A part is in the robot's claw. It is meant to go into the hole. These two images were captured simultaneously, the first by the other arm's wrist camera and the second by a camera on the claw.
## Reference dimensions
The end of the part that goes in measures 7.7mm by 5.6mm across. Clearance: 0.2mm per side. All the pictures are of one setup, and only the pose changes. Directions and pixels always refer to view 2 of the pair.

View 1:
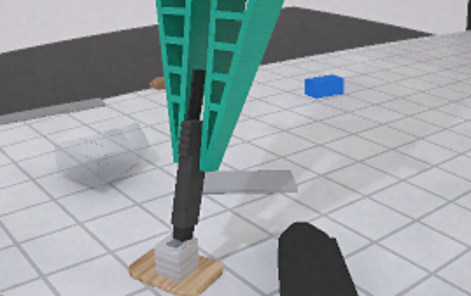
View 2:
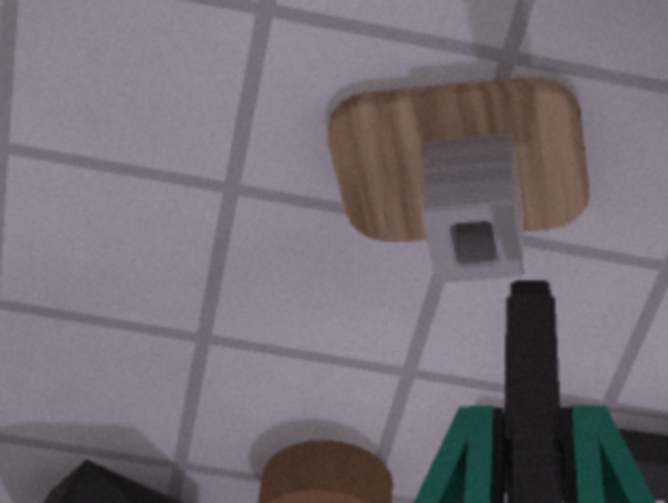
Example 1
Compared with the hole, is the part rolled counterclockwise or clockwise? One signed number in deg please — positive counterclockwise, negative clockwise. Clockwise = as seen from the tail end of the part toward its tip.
-5
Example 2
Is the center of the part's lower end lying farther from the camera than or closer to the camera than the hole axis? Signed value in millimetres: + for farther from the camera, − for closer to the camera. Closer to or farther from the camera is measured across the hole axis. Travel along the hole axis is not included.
4
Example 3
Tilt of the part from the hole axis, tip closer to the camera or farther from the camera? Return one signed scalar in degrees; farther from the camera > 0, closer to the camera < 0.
15
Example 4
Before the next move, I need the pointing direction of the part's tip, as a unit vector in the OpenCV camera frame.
[0.03, -0.33, 0.94]
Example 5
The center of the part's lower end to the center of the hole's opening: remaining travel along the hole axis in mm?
7 mm

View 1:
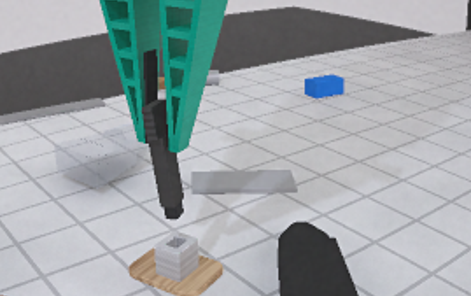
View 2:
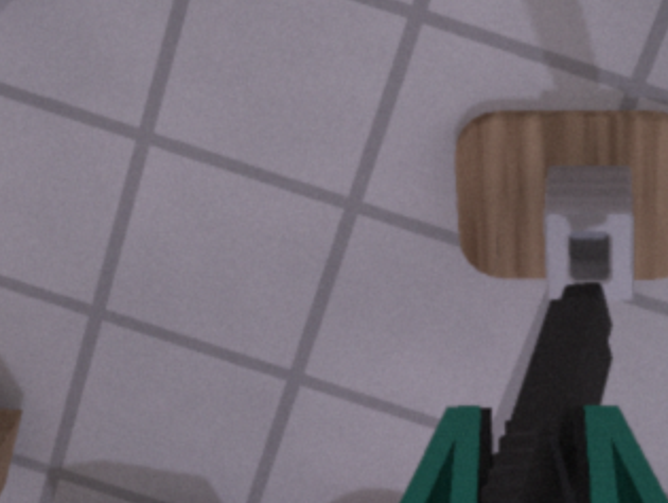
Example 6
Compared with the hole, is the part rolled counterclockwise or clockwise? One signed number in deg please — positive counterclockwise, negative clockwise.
12
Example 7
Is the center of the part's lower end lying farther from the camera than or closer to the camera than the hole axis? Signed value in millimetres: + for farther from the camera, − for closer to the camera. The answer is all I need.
0
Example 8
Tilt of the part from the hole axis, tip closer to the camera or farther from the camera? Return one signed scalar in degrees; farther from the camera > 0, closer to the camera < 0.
0
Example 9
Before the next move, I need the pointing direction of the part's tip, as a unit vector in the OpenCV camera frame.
[0.24, -0.32, 0.91]
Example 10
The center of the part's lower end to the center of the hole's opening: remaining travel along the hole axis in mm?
12 mm

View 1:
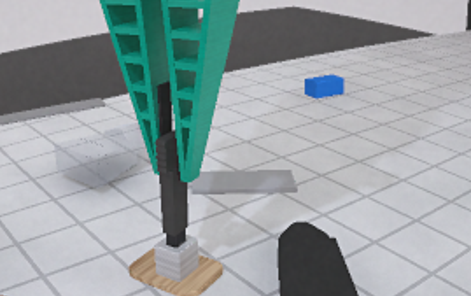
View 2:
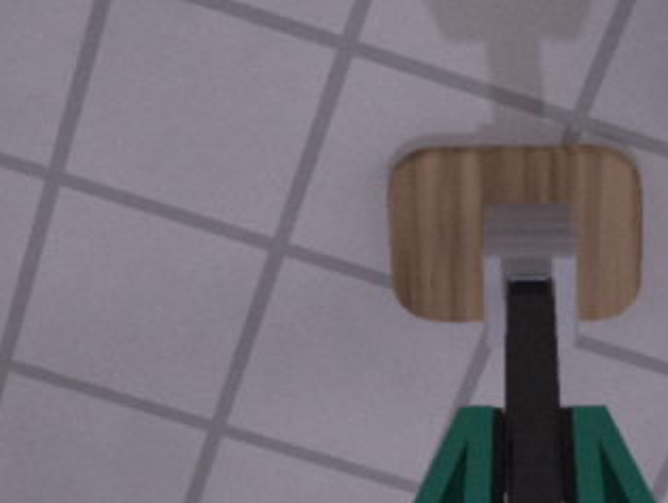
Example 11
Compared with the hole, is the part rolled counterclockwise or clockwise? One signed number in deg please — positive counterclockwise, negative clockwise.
0
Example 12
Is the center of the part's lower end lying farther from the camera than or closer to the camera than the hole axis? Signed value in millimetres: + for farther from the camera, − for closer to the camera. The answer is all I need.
0
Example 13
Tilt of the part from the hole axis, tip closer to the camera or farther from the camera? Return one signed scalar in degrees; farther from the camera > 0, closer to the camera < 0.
0
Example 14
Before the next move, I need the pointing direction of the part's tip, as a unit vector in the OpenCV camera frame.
[0.03, -0.33, 0.94]
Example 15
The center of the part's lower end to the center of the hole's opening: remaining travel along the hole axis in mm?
0 mm
